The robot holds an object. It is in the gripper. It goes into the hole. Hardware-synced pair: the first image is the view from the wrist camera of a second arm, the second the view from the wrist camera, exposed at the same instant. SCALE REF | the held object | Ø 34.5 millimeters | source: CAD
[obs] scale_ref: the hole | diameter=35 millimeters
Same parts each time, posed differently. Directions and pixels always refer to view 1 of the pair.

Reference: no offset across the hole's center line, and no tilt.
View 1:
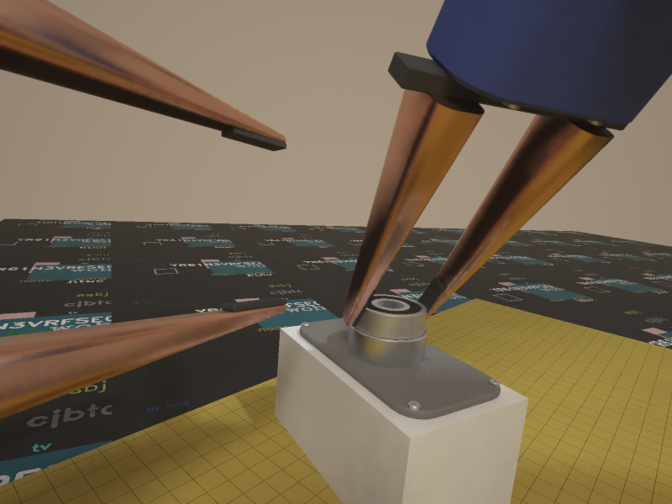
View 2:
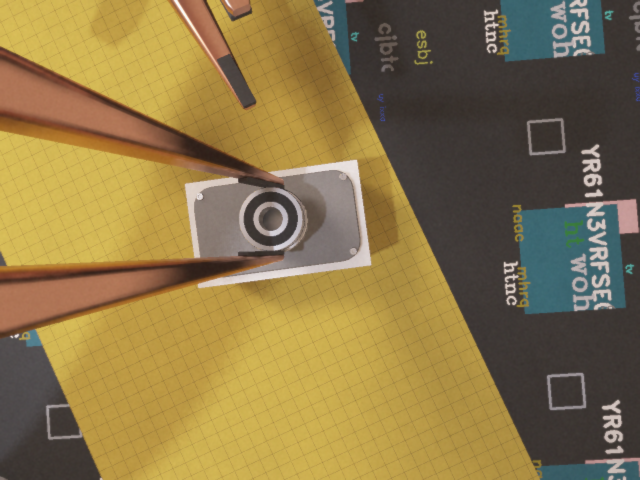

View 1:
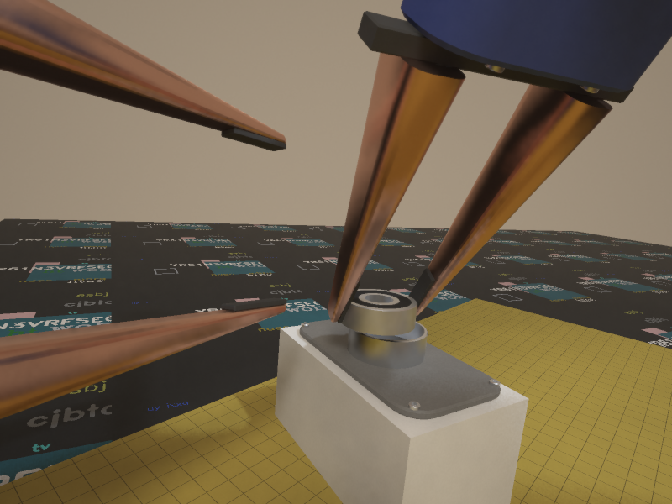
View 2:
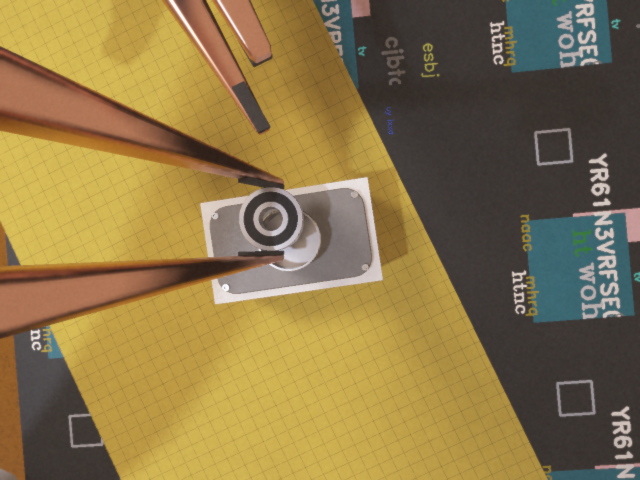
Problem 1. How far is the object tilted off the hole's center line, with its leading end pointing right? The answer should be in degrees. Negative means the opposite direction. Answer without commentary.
1

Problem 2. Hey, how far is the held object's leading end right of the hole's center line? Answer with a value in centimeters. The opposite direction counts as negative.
-0.55

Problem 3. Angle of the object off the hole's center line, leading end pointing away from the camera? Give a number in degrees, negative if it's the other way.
0
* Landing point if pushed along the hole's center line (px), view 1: [375, 333]

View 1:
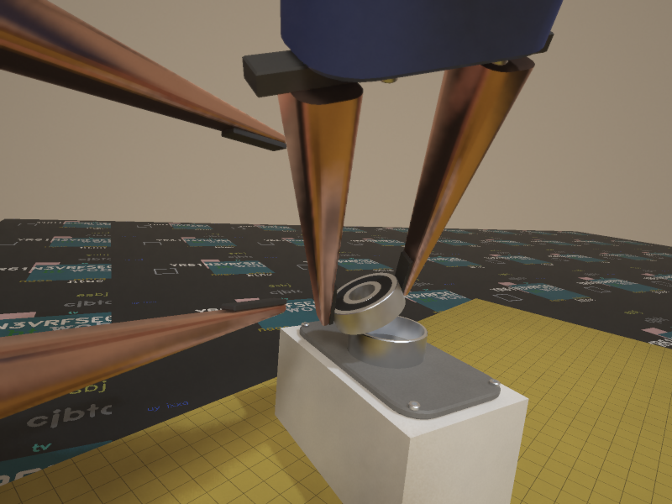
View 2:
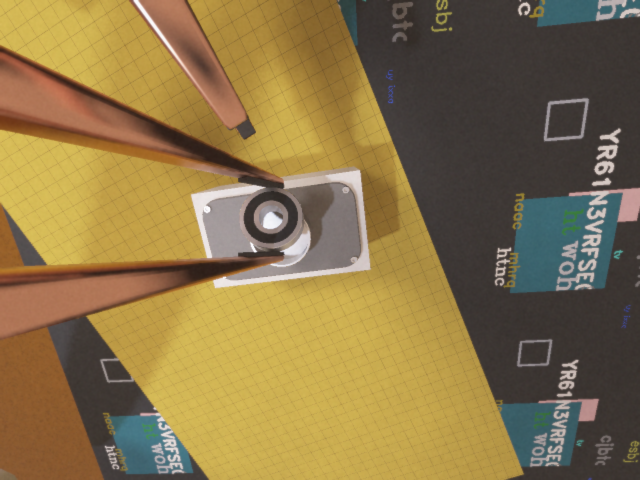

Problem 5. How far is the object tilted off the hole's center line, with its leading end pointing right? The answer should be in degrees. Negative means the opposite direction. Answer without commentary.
25

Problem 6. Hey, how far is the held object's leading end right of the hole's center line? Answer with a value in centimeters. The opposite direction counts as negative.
-0.93

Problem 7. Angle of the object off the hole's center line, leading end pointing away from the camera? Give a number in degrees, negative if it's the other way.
14
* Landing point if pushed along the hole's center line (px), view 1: [368, 328]

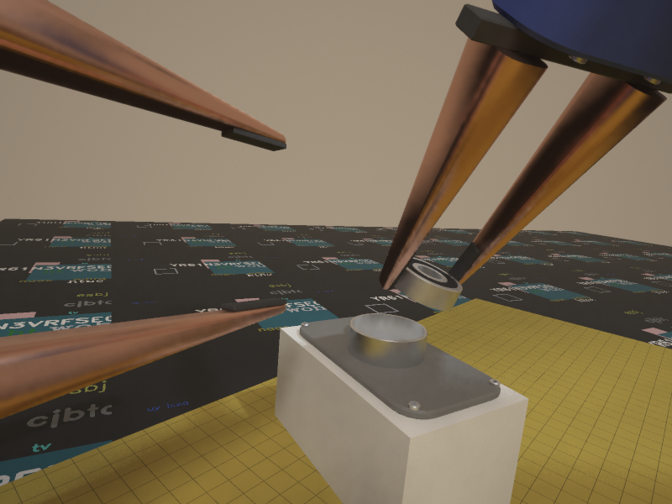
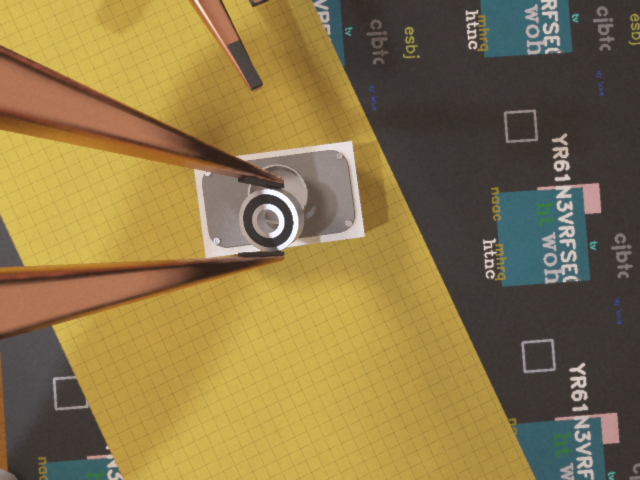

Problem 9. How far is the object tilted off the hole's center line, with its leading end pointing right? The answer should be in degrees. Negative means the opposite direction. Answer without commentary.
-19

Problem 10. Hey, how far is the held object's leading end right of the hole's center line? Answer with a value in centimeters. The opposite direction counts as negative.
1.34

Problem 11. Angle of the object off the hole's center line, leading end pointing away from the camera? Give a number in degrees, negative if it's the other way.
5
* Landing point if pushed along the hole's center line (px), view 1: [416, 323]

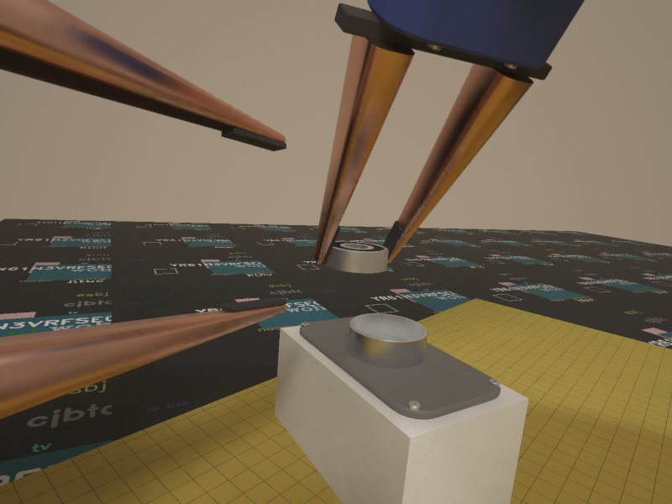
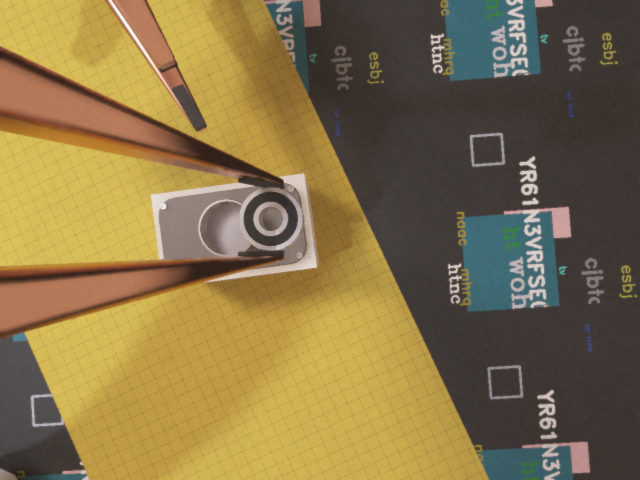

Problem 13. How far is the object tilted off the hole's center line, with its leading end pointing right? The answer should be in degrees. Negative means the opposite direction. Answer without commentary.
0

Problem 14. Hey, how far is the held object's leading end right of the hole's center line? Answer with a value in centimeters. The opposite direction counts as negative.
-2.01

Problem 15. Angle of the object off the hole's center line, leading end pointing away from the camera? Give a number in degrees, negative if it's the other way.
0
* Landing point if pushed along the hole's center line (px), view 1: [351, 304]

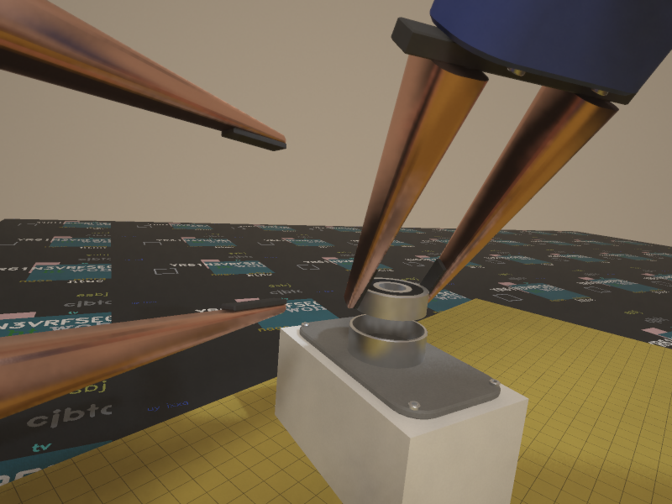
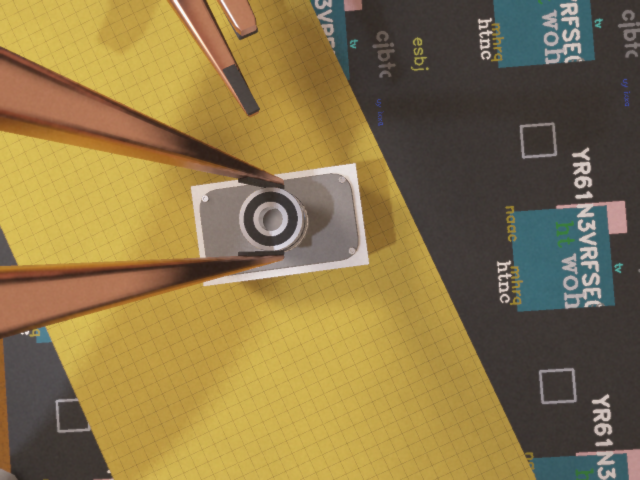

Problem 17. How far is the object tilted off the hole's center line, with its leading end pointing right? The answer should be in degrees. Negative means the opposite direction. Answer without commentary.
0

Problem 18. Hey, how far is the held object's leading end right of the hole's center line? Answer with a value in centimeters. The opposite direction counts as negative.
-0.01

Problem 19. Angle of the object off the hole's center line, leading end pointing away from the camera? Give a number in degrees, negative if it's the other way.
0
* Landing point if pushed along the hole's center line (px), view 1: [388, 325]
